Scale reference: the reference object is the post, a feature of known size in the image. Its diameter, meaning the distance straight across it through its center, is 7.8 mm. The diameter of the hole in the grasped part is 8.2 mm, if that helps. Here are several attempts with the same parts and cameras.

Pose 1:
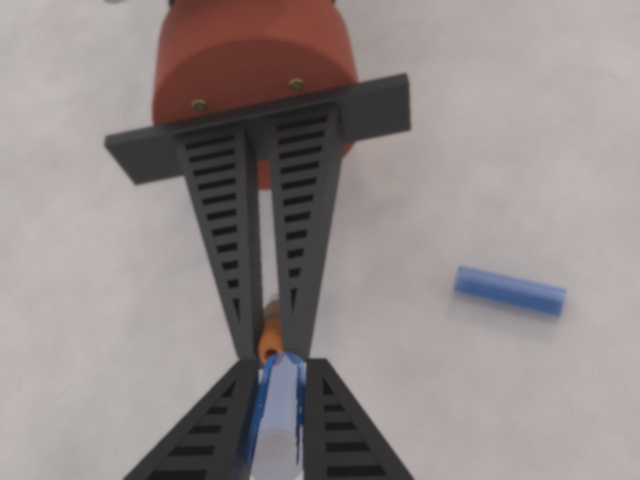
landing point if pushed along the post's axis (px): (286, 355)

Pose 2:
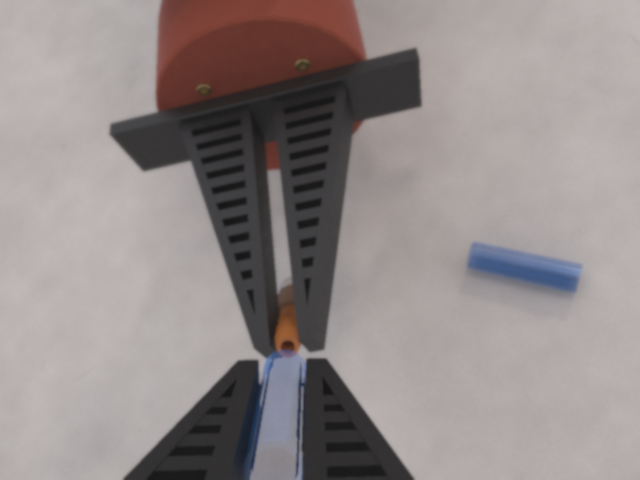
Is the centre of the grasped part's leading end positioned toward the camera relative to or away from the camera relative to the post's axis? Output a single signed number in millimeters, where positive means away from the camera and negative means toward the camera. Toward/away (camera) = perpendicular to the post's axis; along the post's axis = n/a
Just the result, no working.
0.0
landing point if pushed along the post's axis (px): (287, 347)

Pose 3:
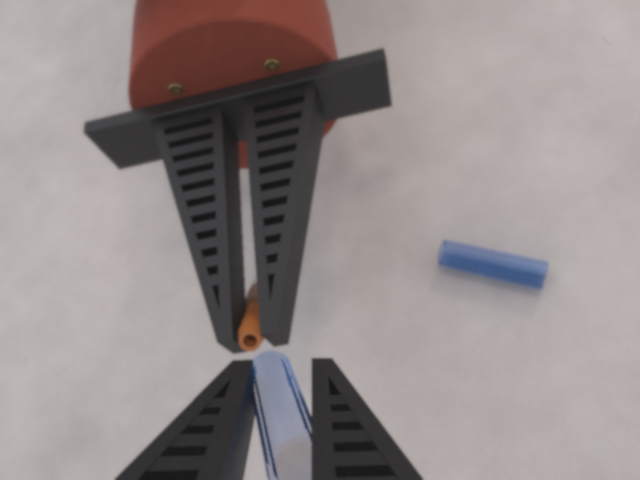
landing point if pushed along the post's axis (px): (274, 342)

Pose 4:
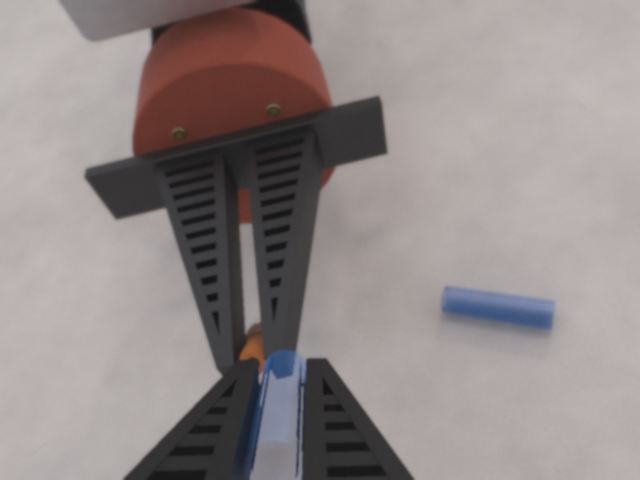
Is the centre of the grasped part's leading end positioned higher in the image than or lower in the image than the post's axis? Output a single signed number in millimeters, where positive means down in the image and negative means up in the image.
0.0
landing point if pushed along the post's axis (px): (285, 364)

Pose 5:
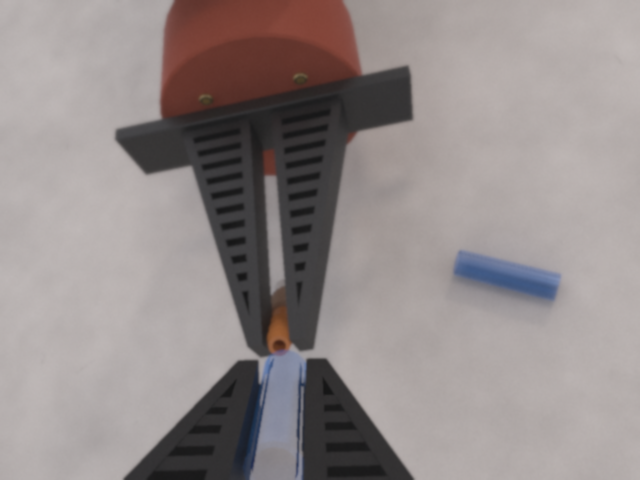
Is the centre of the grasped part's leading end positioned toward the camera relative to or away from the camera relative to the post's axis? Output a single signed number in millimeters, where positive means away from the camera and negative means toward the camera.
-3.7
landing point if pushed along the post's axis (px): (289, 334)
